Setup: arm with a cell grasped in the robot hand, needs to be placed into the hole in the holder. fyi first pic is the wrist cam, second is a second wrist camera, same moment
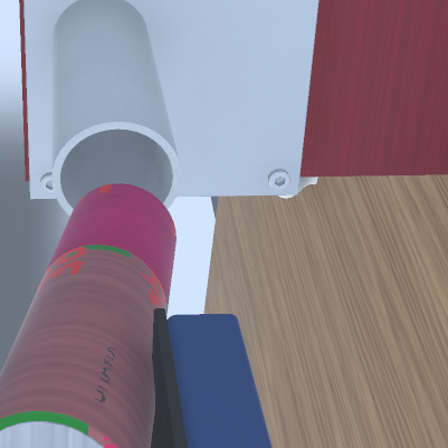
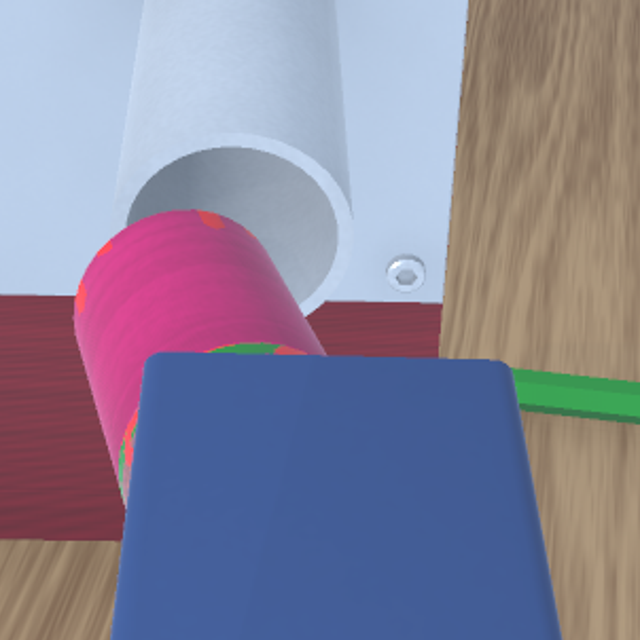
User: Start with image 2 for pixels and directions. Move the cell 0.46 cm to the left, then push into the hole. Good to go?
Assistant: Not yet. That move goes the wrong way. Tilt the cell's tail end 13.2 degrees to the left and 11.2 degrees away from the viewer, pivoting on its tip. Move the cell 0.46 cm to the right. Then push it straight in.
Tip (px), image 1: (121, 234)
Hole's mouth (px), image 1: (116, 178)
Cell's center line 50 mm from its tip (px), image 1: (73, 409)
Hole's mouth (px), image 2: (231, 237)
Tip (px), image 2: (176, 304)
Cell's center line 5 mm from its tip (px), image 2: (187, 330)
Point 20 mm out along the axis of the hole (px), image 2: (226, 377)
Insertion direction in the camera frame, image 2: [-0.02, -0.40, 0.92]
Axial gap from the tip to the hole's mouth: 0.99 cm
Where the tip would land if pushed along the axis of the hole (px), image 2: (182, 239)
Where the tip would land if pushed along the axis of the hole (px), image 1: (117, 200)
